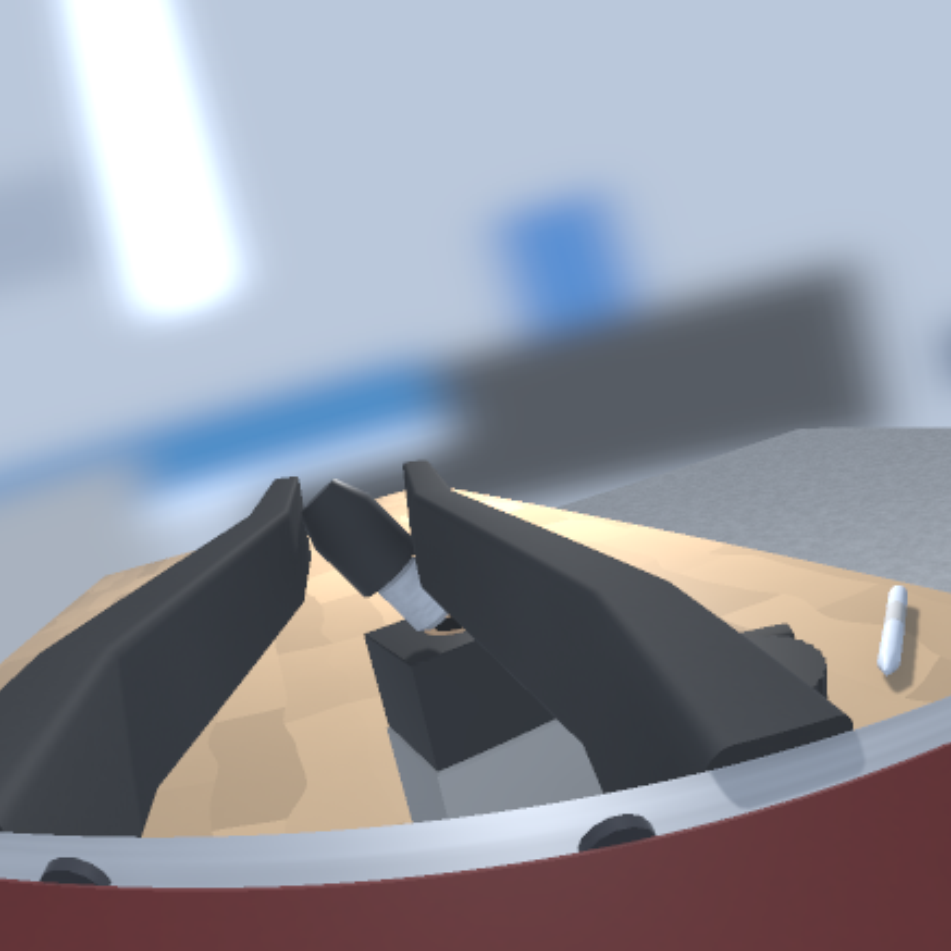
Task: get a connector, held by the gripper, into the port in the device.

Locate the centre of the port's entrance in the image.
[457, 622]

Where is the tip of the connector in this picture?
[438, 617]

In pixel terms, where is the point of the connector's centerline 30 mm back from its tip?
[334, 513]

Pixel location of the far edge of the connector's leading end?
[437, 612]

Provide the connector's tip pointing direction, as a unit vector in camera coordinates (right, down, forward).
[0.71, 0.70, 0.06]

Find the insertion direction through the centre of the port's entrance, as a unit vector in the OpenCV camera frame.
[0.27, 0.96, 0.11]

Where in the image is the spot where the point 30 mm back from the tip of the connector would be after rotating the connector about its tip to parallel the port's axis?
[402, 474]

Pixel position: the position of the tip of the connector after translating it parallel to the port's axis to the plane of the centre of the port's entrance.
[443, 638]

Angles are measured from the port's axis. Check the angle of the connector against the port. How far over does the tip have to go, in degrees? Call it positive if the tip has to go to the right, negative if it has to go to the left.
-29.7°

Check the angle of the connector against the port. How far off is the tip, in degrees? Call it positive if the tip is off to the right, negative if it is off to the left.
+29.7°

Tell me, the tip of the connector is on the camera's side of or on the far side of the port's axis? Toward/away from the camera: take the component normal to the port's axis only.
Camera's side
